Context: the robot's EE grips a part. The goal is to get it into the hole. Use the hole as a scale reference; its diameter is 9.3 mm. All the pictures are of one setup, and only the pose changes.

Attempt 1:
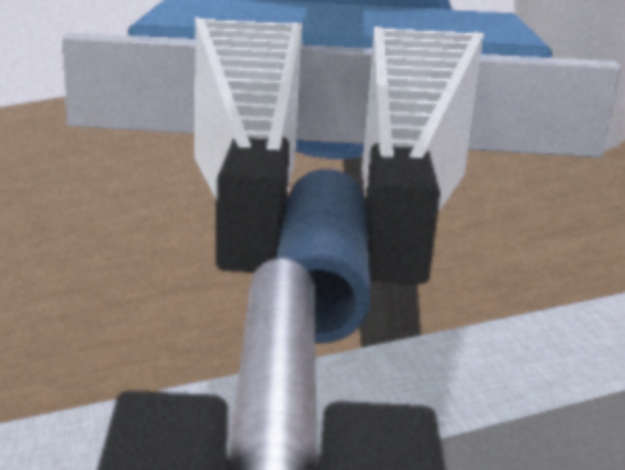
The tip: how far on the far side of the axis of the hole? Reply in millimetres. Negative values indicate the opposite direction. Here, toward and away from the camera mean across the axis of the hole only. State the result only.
-2.3
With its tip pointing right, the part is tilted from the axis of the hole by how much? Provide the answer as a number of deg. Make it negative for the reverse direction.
-3

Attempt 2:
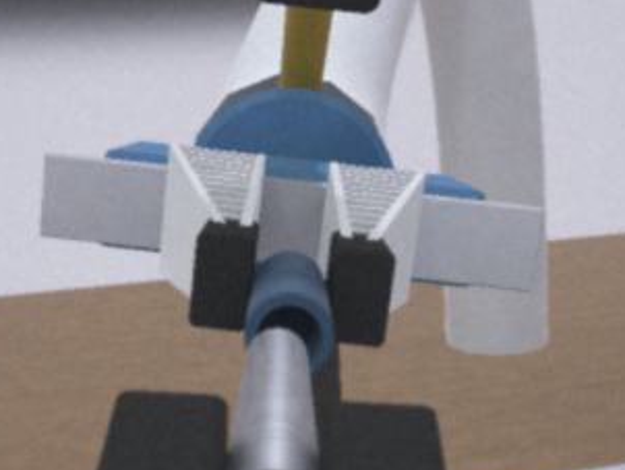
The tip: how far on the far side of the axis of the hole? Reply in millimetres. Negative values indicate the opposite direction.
-0.1
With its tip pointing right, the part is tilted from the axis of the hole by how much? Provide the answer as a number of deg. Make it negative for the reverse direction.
0

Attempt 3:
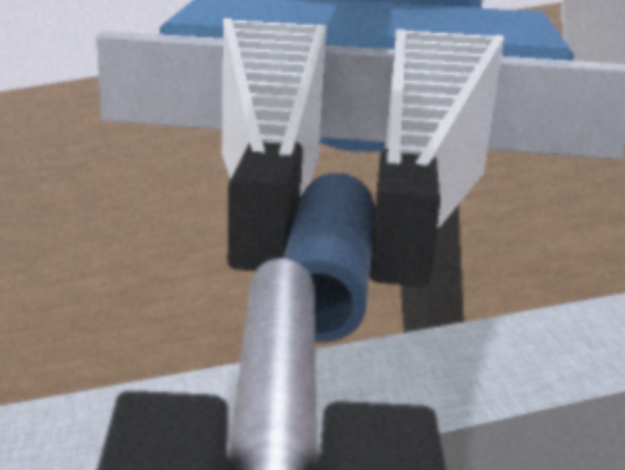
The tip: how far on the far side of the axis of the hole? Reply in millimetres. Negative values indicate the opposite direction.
-5.6
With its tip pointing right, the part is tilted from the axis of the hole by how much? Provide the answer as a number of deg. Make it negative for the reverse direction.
-5

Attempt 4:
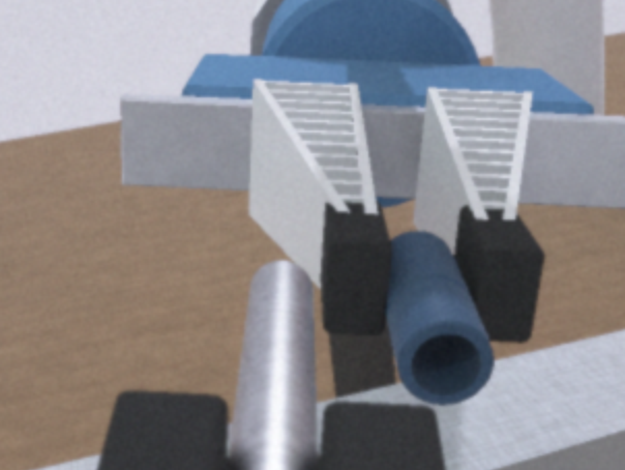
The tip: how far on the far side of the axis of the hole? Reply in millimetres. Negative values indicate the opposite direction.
-15.5
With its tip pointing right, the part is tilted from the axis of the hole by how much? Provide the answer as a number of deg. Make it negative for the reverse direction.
0
